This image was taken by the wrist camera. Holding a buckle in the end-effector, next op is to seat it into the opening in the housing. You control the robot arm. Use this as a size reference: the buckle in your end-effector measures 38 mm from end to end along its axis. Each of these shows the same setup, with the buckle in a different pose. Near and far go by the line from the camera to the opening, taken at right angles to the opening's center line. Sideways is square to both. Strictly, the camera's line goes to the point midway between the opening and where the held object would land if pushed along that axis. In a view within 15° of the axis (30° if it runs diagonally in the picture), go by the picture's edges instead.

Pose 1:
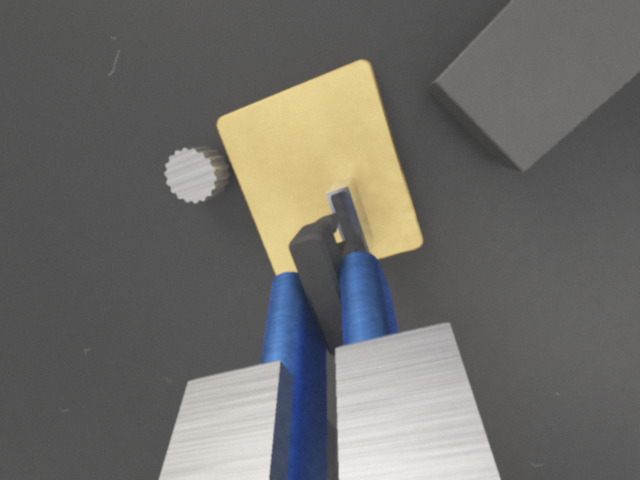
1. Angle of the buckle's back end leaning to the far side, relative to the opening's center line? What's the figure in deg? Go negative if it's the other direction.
0
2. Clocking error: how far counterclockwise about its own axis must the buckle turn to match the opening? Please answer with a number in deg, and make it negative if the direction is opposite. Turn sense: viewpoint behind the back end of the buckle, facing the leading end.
0
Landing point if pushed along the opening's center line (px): (349, 226)

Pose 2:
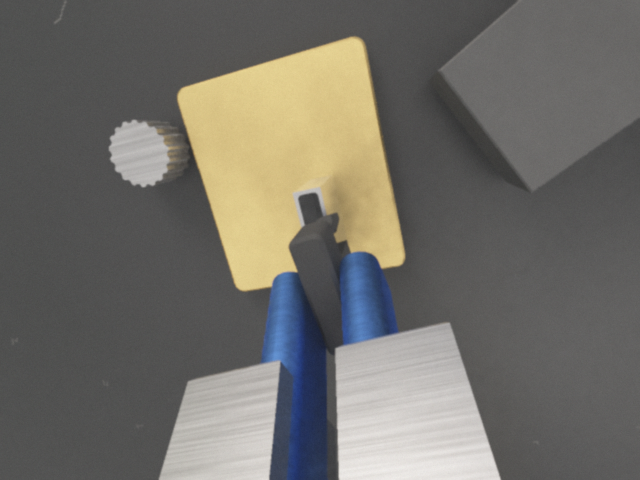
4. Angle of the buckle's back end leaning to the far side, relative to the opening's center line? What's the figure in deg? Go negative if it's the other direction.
0
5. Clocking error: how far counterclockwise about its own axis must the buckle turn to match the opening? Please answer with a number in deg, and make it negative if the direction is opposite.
-6
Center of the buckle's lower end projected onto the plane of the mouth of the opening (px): (342, 247)
